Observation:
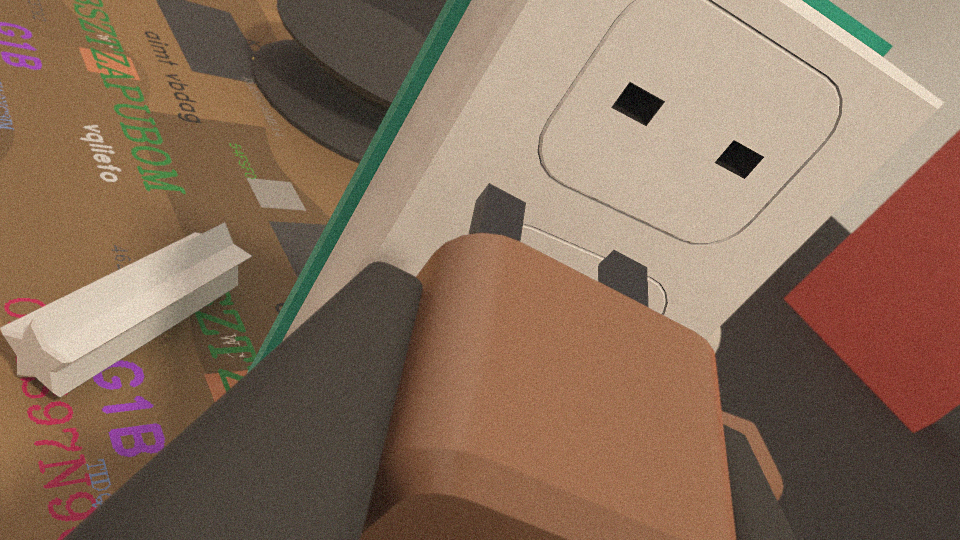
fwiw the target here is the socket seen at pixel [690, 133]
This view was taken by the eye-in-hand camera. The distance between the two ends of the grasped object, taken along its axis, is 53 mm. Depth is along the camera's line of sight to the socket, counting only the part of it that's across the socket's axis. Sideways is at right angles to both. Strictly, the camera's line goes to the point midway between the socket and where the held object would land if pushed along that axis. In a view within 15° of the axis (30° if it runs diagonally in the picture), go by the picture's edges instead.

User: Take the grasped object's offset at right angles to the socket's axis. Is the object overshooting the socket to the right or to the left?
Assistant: left
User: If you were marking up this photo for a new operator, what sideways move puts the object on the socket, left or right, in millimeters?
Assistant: Right, 24 mm
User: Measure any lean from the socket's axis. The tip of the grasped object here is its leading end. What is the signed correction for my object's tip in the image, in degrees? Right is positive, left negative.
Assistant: -15°
